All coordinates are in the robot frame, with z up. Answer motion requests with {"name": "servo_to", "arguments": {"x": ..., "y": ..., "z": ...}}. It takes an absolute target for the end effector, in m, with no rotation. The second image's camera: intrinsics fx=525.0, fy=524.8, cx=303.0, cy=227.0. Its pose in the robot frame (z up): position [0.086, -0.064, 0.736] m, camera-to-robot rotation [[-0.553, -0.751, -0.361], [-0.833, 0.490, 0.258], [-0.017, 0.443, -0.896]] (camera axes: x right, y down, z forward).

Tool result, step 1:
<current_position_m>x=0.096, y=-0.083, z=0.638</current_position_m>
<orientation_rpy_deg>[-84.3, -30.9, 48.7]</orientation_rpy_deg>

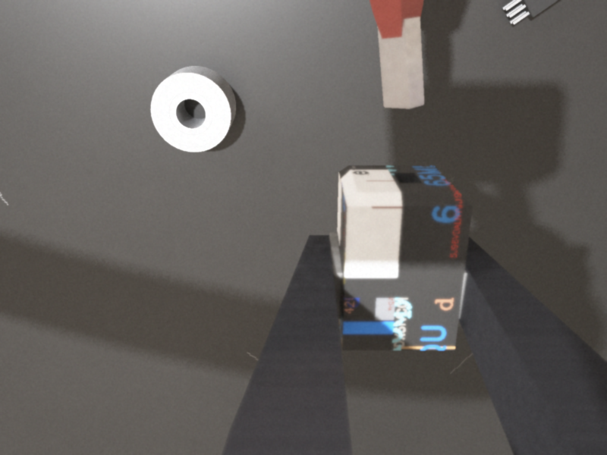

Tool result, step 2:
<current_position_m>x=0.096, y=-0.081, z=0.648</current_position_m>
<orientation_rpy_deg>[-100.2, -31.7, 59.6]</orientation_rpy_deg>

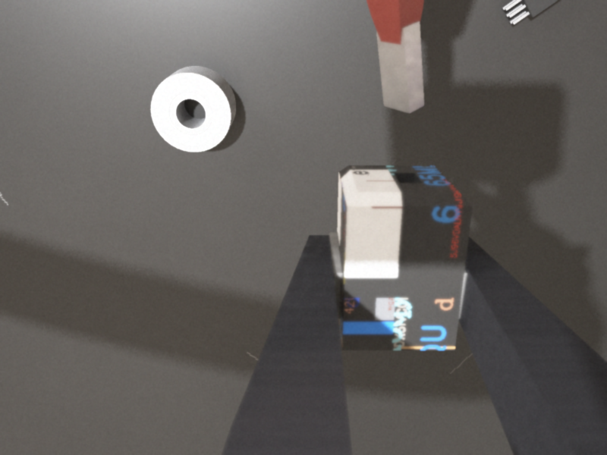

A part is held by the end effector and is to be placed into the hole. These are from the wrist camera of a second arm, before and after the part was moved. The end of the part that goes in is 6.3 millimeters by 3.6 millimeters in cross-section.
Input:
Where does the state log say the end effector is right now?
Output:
x=0.096, y=-0.081, z=0.648
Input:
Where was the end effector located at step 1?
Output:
x=0.096, y=-0.083, z=0.638
